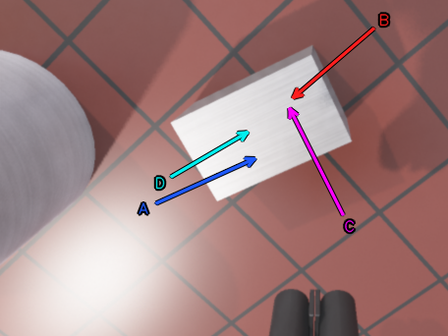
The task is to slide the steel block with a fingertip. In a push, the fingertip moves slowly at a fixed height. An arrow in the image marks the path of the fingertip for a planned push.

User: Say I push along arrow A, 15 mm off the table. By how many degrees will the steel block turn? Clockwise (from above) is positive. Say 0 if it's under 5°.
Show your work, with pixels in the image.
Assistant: The push goes from [156, 203] to [254, 158].
In the image, it goes mostly right.
The center of mass is at [266, 120].
The push's line passes below the center of mass.
Pushing right, below the center of mass, turns it counterclockwise.
Answer: -27
